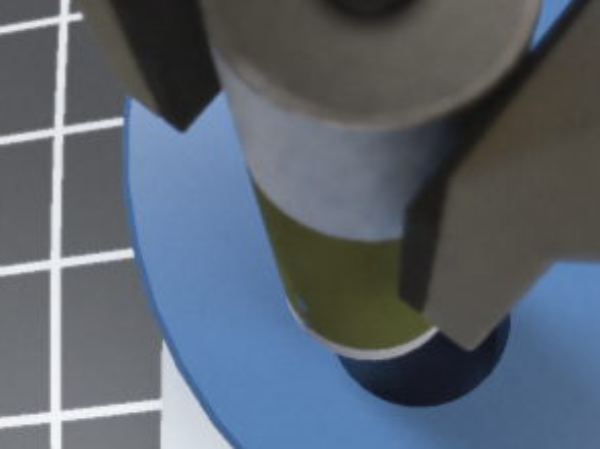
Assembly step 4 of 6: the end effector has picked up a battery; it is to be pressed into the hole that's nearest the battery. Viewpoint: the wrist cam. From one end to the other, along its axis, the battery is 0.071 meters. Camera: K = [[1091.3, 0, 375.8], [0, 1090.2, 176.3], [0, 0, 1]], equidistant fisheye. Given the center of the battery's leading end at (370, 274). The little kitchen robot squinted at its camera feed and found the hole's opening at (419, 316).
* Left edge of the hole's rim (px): (328, 316)
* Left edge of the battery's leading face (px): (283, 273)
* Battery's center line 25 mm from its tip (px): (370, 207)
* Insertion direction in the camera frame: [0.05, 0.23, 0.97]
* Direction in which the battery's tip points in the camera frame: [0.00, 0.35, 0.94]
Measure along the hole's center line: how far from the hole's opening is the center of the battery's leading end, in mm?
Can't tell exactly from nearly end-on: probably 0 to 12 mm. A side view would settle it.
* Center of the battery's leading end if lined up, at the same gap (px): (418, 307)
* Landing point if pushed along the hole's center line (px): (375, 285)
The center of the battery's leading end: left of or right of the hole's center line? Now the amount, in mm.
Left, 5.6 mm
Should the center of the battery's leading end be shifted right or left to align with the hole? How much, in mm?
Right, 5.6 mm
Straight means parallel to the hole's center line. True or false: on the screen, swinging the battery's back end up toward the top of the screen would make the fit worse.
True
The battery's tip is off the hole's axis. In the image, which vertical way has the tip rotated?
Down
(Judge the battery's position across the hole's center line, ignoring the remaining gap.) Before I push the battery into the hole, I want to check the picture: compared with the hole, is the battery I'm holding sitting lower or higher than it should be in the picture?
higher
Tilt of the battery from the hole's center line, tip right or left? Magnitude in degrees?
Left, 3 deg
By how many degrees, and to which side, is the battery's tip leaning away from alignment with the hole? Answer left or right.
3 degrees, left
